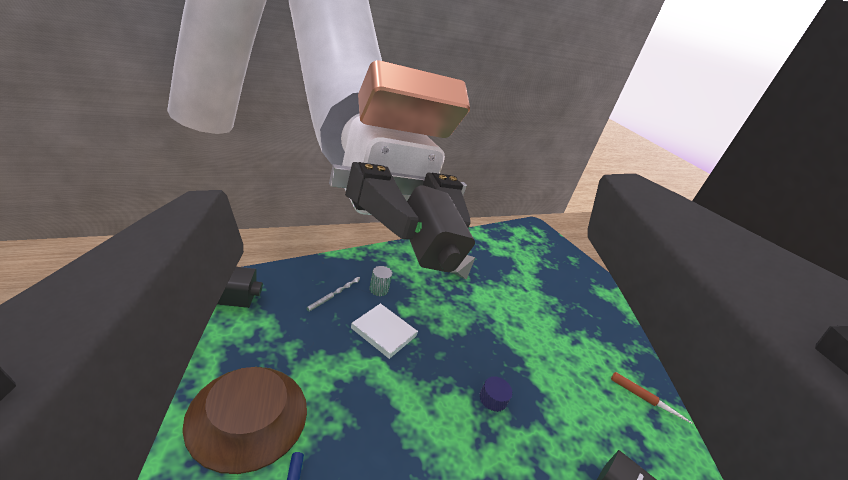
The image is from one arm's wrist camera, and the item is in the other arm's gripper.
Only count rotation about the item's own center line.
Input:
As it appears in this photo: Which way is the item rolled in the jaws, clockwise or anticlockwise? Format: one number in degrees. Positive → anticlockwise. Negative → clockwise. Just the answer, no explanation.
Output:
-10
